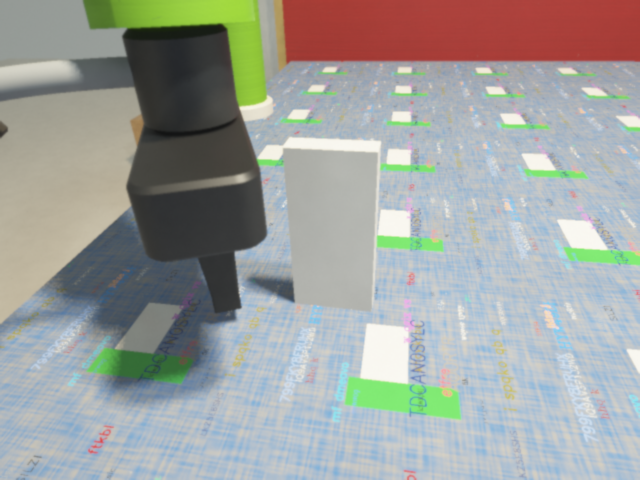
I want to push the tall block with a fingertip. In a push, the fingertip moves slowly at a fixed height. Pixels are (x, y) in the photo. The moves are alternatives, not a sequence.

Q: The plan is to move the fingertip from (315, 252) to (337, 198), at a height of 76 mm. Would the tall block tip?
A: Yes.

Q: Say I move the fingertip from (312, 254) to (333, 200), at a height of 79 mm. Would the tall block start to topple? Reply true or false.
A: true

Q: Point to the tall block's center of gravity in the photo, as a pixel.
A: (333, 230)
